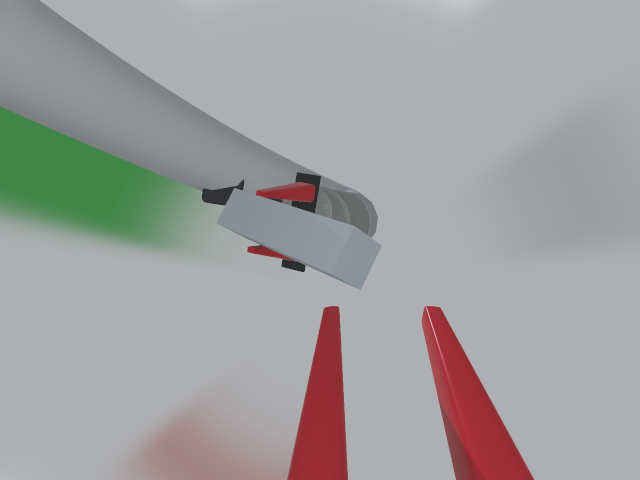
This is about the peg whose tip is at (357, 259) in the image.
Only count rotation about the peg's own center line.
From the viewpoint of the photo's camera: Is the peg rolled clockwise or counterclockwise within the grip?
Clockwise

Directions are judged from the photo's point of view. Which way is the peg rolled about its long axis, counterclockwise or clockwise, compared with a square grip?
Clockwise

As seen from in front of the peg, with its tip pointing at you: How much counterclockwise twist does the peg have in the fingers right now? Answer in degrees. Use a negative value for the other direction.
-20

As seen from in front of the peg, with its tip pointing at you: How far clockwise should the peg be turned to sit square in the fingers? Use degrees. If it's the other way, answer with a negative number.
-20
